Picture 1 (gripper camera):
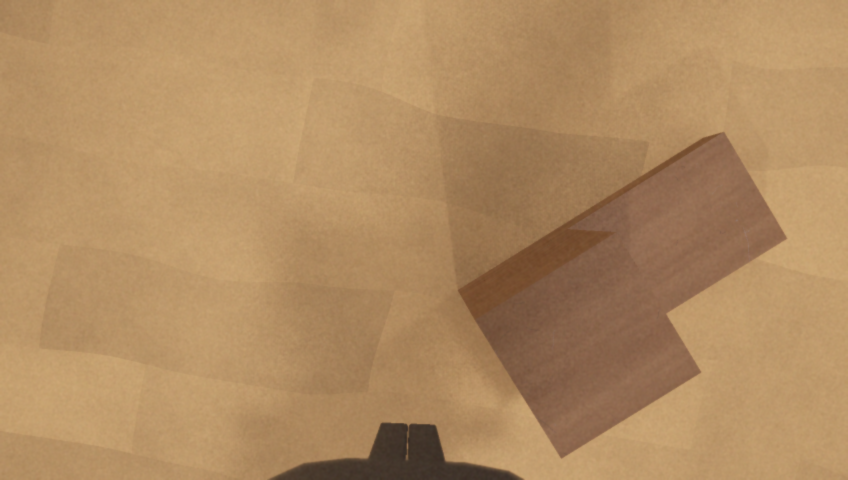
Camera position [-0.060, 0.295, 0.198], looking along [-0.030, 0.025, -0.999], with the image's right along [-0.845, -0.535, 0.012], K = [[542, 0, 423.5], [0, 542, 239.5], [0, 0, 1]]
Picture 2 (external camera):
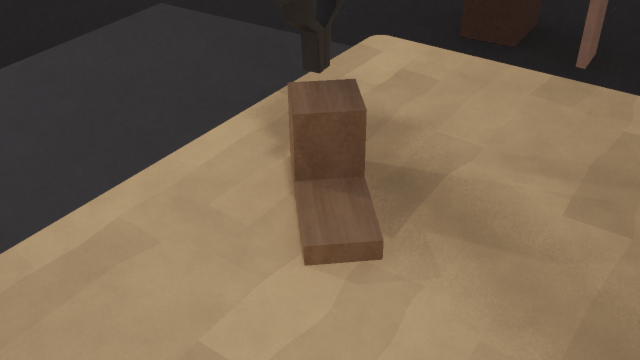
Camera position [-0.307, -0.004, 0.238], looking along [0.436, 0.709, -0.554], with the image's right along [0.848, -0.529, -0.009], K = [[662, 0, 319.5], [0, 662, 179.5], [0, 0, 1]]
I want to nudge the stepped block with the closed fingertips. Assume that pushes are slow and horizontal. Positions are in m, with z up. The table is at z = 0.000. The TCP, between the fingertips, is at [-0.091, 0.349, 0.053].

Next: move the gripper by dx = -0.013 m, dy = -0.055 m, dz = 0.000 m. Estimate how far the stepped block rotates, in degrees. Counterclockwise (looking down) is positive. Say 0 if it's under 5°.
-16

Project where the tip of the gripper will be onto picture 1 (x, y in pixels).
[556, 302]

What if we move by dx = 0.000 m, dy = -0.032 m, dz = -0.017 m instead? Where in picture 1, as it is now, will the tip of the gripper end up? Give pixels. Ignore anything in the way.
[465, 335]
